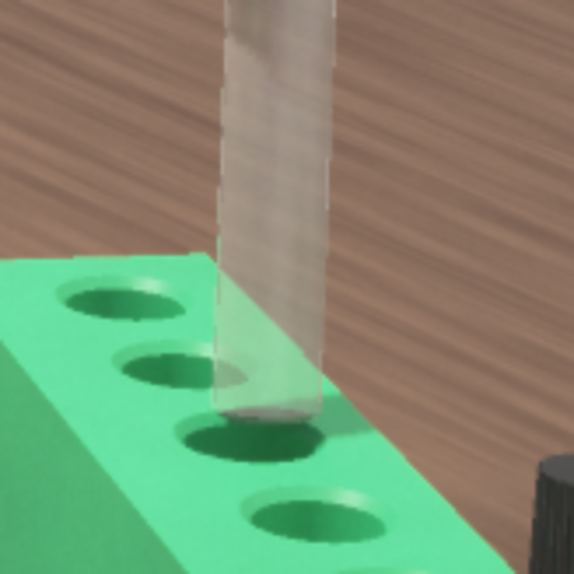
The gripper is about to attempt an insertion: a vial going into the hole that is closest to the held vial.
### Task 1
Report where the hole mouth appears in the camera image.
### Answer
(249, 436)
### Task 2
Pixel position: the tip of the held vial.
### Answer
(266, 415)
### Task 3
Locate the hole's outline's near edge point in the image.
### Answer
(247, 458)
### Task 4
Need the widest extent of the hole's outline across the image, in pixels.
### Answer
132 px
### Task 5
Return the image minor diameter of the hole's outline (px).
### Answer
44 px
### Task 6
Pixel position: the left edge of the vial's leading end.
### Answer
(217, 414)
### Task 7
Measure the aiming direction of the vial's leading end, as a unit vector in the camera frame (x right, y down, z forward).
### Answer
[-0.04, 1.00, 0.06]
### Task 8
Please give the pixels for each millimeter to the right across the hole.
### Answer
7.3
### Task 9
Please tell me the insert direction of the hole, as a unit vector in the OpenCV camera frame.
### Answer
[-0.07, 0.97, 0.23]
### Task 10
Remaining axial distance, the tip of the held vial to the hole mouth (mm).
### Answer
1 mm
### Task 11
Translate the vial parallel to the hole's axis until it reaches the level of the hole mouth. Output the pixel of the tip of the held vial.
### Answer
(265, 425)
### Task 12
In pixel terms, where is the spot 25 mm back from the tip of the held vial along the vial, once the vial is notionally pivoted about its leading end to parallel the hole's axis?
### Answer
(279, 242)
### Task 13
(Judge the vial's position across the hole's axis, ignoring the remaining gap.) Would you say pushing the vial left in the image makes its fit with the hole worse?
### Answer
No
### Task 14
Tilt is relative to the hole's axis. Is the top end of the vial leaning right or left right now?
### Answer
Left
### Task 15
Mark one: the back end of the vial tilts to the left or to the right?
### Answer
left
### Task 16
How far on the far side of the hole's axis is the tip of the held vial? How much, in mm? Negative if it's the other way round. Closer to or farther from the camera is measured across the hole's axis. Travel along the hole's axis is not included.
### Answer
5
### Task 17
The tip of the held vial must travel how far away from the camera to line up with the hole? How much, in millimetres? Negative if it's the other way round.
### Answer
-5
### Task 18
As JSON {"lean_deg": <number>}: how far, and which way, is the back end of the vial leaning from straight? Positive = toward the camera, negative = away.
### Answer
{"lean_deg": -10}
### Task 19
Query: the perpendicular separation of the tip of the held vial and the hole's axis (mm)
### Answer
5 mm
